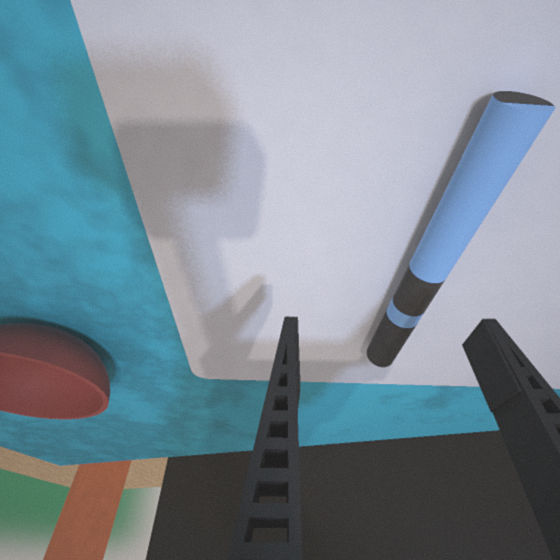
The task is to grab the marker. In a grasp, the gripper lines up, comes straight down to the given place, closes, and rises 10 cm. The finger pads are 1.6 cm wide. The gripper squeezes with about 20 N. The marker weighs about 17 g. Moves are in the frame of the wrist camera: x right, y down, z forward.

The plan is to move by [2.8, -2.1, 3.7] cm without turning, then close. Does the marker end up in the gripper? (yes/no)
yes

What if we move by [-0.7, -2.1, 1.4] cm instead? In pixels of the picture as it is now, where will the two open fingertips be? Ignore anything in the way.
[275, 269] and [430, 271]

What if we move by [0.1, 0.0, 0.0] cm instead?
[299, 330] and [473, 332]

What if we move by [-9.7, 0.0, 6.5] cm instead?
[112, 311] and [222, 312]
